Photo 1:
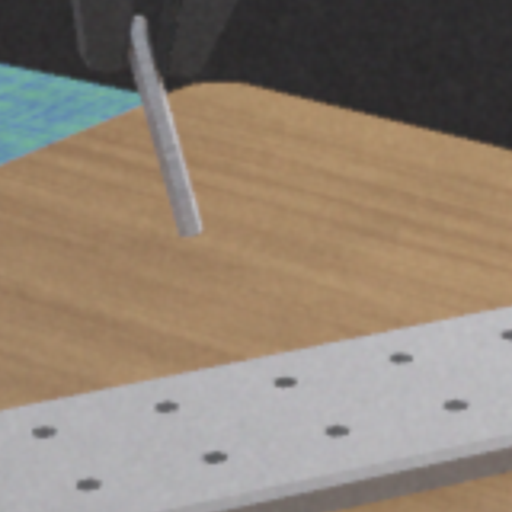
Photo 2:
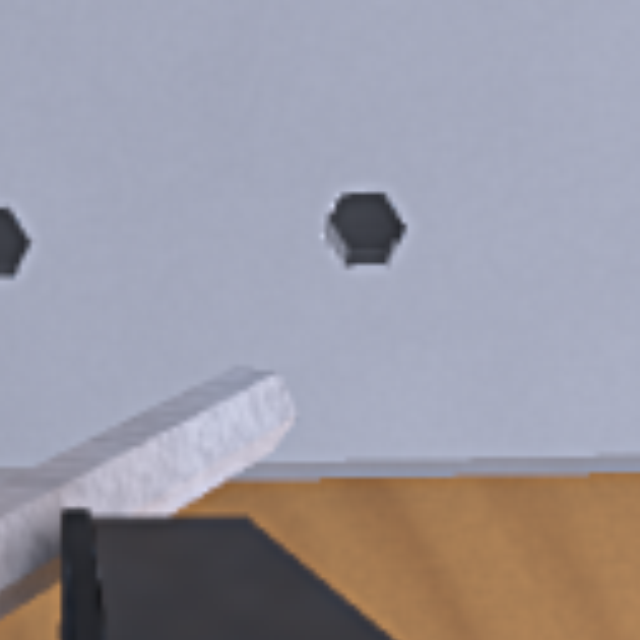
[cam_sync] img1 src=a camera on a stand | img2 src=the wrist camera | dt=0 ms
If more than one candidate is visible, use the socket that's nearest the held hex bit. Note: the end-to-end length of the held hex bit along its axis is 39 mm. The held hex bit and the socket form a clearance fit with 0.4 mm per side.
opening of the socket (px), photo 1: [214, 457]
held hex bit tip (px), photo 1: [191, 233]
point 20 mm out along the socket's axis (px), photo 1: [210, 353]
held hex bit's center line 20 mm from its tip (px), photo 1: [161, 125]
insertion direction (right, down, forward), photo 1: [0.03, 0.93, 0.38]
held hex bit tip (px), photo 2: [255, 408]
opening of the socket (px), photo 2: [363, 229]
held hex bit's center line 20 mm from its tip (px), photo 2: [108, 489]
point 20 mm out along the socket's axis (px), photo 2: [343, 299]
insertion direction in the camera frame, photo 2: [0.18, -0.29, 0.94]
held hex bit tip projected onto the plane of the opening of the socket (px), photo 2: [319, 233]
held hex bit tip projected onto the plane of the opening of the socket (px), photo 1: [200, 460]
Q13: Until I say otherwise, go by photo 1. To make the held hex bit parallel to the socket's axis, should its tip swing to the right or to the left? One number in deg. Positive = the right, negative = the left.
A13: -13
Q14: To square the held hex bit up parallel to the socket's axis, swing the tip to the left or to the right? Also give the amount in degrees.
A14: 13° left
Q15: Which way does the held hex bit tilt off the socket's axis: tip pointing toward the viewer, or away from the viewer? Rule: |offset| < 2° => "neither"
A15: neither
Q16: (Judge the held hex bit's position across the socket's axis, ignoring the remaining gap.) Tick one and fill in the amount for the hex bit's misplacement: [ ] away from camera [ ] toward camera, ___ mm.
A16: Toward camera, 1.1 mm
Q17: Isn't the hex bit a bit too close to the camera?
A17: Yes
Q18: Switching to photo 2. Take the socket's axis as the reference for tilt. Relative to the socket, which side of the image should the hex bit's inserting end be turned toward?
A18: Left
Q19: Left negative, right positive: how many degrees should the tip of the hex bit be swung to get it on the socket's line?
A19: -12°
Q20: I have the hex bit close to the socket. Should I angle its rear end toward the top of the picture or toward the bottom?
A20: Bottom
